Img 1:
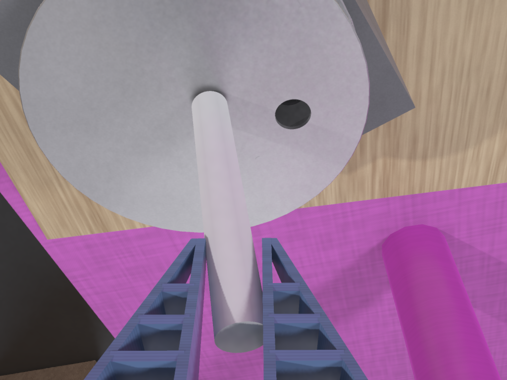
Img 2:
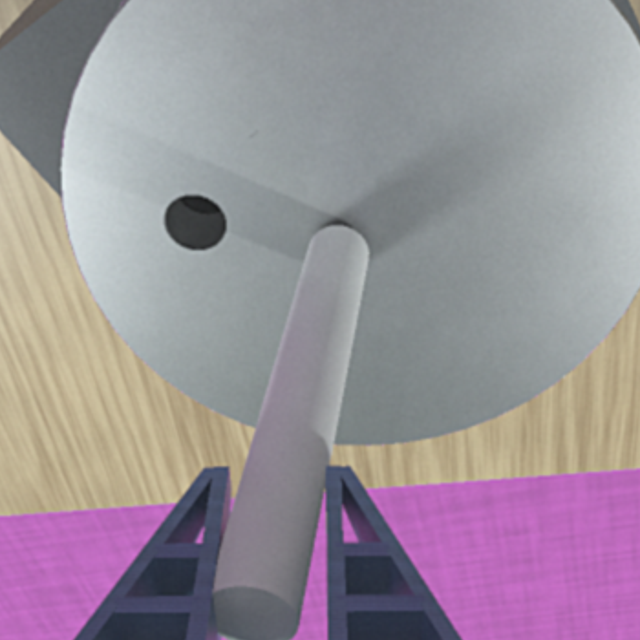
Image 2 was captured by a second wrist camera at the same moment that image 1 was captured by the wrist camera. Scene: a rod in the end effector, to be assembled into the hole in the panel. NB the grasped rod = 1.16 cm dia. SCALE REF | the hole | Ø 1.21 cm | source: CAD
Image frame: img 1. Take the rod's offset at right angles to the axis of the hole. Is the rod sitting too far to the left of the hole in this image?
Yes

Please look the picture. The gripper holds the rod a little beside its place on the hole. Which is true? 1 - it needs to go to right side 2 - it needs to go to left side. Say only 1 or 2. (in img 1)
1

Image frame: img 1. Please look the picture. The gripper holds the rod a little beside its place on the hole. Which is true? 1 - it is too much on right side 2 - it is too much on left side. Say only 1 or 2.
2

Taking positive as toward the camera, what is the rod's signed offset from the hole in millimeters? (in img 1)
+6 mm

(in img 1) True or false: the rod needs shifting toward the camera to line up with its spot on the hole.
False

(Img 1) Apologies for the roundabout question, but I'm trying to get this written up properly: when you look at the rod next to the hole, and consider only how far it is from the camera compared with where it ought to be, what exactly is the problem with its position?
It's too close to the camera

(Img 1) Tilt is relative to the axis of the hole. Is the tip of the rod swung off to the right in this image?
No.

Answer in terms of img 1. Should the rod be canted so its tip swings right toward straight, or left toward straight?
Right
